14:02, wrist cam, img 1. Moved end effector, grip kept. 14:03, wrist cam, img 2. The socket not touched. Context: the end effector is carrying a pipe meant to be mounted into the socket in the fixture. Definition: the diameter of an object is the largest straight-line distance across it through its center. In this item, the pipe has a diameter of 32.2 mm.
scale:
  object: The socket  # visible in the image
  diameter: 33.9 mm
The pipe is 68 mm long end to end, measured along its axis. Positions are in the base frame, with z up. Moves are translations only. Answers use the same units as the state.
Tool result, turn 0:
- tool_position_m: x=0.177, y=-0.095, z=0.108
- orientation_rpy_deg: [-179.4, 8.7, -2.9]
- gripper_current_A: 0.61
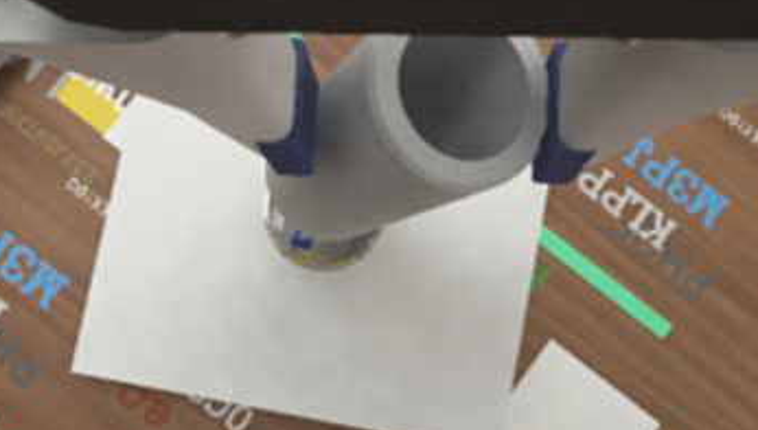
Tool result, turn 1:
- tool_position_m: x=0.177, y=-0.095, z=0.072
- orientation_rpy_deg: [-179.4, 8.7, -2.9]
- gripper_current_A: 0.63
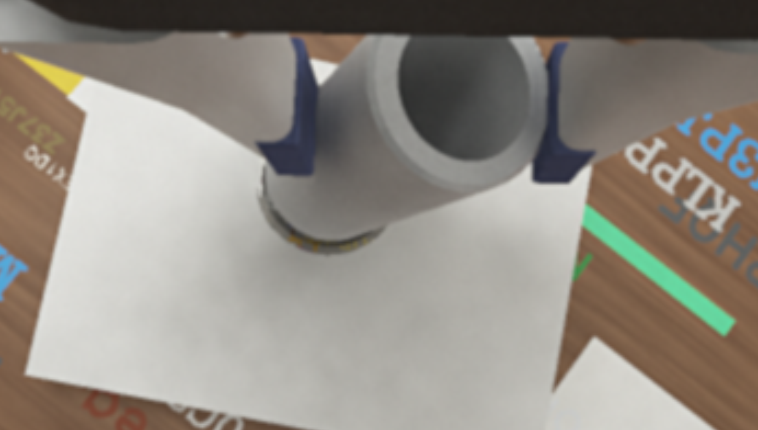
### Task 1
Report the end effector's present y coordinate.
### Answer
-0.095
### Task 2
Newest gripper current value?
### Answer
0.63 A
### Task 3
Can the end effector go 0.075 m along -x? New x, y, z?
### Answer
x=0.102, y=-0.095, z=0.072
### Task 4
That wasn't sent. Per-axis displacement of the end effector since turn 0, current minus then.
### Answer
x=0.000, y=0.000, z=-0.036
